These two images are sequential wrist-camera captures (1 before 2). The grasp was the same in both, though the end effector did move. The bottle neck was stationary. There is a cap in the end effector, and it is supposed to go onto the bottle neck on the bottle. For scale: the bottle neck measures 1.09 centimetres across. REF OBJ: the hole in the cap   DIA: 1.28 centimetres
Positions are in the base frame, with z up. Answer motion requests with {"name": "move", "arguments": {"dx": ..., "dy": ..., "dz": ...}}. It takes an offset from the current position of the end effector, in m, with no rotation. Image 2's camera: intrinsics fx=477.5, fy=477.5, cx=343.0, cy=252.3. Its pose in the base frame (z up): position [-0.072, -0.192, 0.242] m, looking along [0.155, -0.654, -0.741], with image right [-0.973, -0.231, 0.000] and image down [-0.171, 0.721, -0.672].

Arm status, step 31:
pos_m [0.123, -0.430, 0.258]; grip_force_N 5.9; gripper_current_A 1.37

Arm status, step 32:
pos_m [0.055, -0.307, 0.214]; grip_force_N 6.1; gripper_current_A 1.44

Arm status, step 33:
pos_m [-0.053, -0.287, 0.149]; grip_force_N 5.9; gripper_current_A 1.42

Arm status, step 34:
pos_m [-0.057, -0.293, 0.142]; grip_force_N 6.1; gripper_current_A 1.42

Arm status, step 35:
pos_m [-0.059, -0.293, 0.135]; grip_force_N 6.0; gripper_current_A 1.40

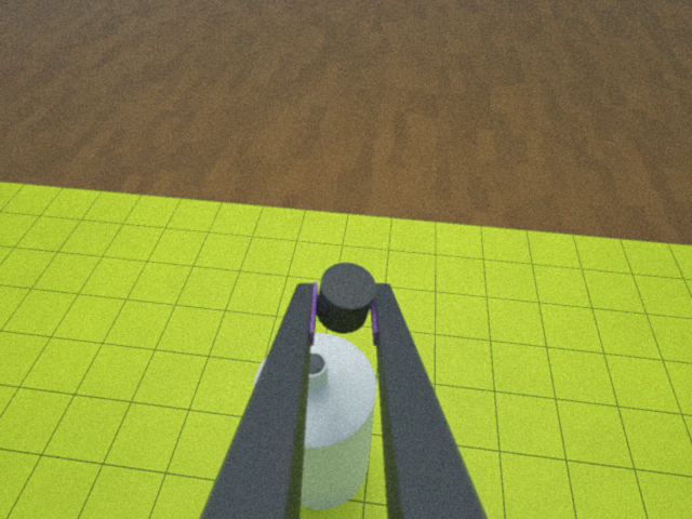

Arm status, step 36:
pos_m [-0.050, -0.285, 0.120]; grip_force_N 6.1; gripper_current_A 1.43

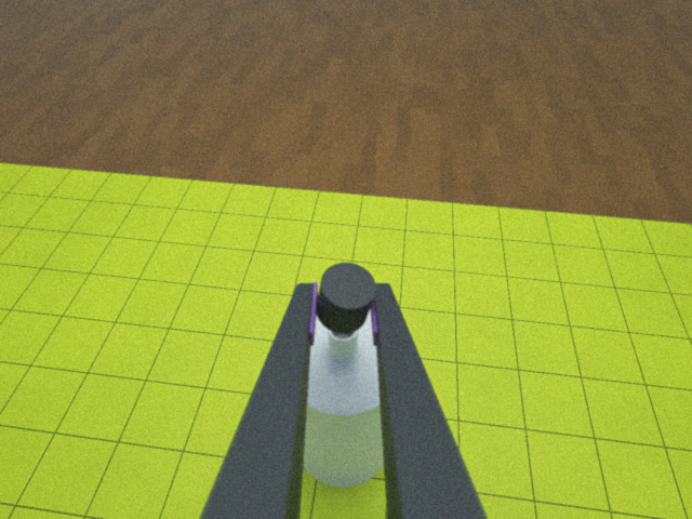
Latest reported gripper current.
1.43 A
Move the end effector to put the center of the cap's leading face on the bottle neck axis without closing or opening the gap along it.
{"name": "move", "arguments": {"dx": 0.001, "dy": -0.007, "dz": 0.000}}
